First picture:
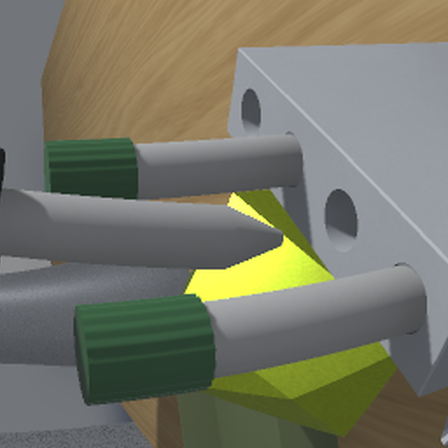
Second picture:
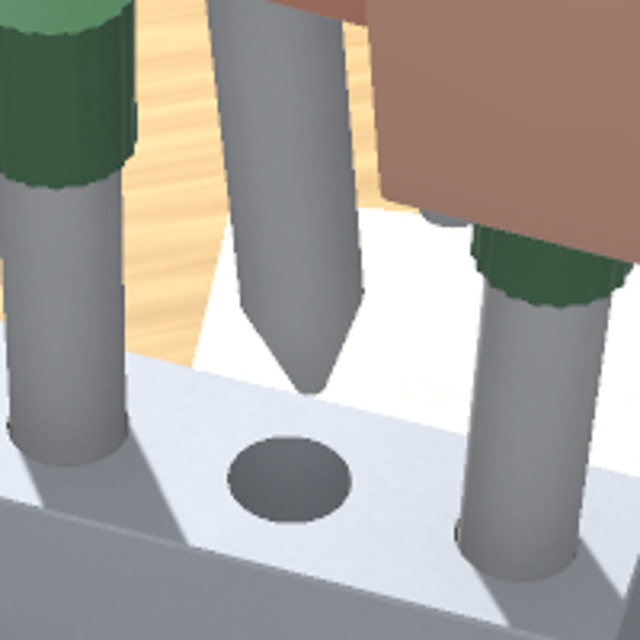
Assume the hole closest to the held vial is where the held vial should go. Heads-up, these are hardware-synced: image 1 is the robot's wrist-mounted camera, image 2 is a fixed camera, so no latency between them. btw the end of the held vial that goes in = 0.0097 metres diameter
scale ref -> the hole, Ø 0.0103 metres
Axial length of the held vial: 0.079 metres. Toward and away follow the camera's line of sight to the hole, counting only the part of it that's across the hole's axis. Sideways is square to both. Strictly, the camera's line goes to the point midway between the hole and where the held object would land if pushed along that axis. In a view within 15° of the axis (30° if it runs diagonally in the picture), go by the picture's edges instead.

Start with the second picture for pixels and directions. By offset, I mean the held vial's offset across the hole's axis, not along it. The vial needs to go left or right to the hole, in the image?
Left

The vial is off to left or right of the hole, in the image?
Right

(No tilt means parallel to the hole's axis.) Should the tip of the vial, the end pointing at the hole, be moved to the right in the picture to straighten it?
No

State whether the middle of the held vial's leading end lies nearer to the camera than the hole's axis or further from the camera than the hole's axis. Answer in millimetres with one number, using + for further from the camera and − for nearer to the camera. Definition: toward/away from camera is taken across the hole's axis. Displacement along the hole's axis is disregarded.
-0.9

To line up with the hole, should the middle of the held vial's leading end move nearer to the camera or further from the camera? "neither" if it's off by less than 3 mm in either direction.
neither

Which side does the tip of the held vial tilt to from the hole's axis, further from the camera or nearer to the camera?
nearer

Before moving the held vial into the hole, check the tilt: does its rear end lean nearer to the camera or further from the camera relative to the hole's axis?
further
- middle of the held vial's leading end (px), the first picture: (280, 238)
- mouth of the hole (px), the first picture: (340, 220)
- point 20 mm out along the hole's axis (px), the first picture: (224, 236)
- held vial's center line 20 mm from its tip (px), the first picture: (149, 234)
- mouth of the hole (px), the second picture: (289, 479)
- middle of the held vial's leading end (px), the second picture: (310, 386)
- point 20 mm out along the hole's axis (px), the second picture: (296, 296)
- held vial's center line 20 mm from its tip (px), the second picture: (289, 172)
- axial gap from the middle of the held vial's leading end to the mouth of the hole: 11.4 mm
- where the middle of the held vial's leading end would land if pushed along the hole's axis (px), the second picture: (306, 487)
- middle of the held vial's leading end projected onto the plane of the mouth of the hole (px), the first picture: (344, 228)
